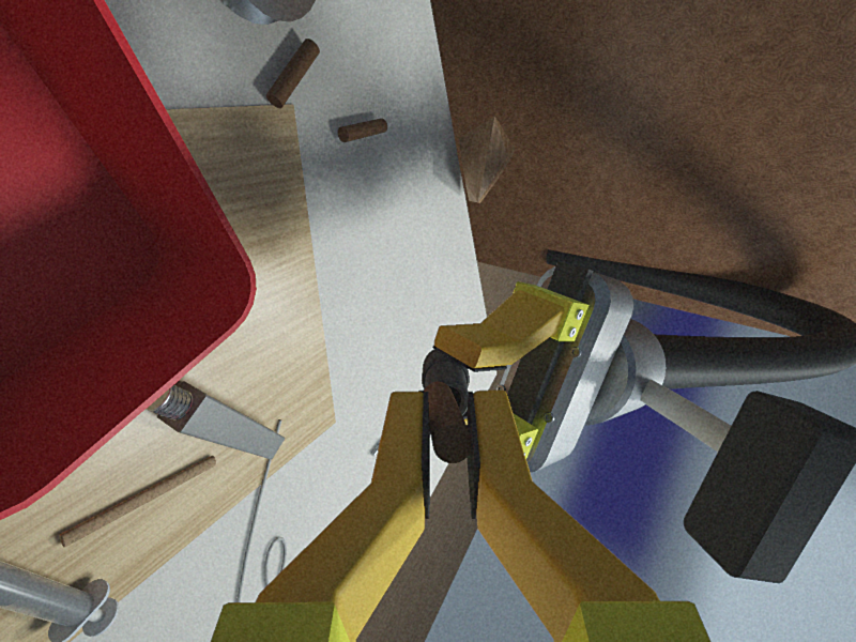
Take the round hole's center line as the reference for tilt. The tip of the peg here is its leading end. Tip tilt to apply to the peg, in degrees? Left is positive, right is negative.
-5.1°
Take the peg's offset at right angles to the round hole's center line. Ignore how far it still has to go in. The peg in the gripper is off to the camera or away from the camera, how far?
To the camera, 2.5 mm.
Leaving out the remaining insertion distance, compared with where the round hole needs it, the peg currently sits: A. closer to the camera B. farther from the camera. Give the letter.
A
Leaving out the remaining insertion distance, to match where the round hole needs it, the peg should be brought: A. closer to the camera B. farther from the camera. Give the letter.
B
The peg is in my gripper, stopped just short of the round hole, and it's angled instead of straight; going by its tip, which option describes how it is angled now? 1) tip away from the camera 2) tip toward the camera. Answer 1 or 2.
1
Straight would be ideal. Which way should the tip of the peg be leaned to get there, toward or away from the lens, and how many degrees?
Toward the lens, 7.0°
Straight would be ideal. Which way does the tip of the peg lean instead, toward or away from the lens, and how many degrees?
Away from the lens, 7.0°
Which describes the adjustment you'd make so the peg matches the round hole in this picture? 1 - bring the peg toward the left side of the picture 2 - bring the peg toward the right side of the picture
2
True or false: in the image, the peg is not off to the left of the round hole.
False
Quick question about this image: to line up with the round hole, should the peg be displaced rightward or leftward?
It should be displaced rightward.
